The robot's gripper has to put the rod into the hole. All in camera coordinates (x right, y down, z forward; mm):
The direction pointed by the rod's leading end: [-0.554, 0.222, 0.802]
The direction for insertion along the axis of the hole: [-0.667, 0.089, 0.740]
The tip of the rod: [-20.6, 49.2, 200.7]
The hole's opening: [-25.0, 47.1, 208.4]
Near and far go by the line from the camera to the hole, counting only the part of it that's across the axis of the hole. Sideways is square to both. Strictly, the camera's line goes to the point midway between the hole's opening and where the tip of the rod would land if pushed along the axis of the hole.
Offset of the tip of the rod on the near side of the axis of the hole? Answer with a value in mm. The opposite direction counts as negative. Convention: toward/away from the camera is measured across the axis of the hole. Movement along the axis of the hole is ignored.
+1.1
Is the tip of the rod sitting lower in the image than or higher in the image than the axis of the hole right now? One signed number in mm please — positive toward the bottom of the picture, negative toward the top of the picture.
+3.2
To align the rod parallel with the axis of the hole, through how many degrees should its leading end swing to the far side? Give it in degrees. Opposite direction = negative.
-9
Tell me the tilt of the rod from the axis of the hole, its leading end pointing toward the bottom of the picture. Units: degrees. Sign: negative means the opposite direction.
+6
